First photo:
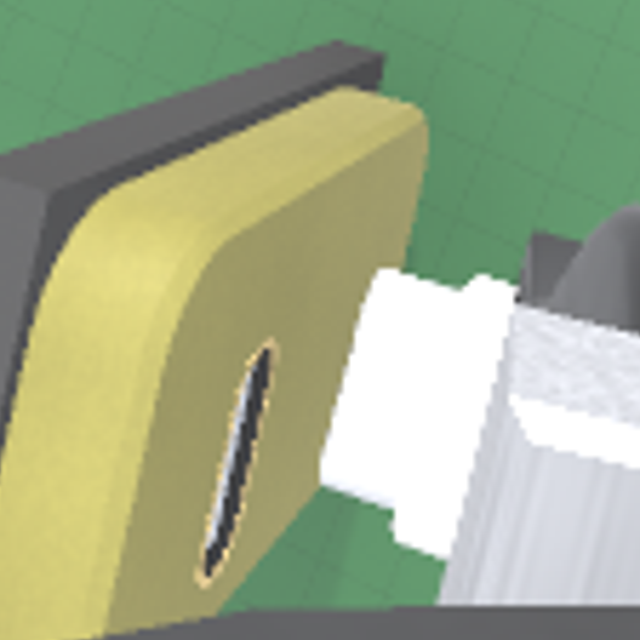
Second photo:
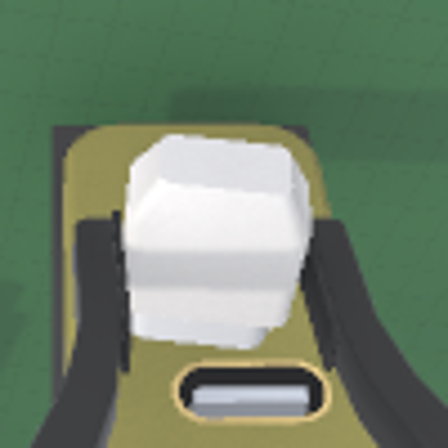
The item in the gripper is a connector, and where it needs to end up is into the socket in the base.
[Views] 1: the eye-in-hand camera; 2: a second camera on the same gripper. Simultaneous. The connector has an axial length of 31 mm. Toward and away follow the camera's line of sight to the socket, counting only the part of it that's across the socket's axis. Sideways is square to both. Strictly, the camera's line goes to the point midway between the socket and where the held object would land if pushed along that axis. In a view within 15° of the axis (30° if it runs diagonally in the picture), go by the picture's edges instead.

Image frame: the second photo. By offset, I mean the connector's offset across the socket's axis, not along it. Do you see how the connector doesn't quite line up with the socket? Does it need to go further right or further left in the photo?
It needs to go further right.
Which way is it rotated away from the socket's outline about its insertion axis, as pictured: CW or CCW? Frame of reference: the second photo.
CW
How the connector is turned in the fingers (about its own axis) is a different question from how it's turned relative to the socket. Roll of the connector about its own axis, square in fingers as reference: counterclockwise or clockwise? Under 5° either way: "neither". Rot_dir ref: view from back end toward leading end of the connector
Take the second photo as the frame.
Clockwise
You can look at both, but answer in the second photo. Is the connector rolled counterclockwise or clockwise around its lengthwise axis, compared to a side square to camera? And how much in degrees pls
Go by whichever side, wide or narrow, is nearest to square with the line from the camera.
7.4° counterclockwise
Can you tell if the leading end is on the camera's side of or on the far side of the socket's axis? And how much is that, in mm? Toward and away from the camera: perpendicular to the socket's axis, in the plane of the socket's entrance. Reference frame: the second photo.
4 mm to the far side
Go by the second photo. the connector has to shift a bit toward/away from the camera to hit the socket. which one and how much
toward, 4 mm
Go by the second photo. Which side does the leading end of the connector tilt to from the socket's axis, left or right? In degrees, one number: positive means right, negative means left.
-1.1
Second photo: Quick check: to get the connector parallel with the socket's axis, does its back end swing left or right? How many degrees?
1.1° left
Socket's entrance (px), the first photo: (238, 461)
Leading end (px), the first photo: (352, 373)
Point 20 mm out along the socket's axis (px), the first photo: (462, 536)
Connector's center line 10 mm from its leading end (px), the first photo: (459, 410)
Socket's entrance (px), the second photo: (252, 391)
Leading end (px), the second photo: (195, 322)
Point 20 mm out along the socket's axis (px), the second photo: (272, 302)
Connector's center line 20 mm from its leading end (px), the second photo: (214, 225)
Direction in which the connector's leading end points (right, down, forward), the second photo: [-0.08, 0.76, 0.65]
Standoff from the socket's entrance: 7 mm
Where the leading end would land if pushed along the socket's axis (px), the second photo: (191, 350)
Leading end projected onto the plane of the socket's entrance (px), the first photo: (283, 352)
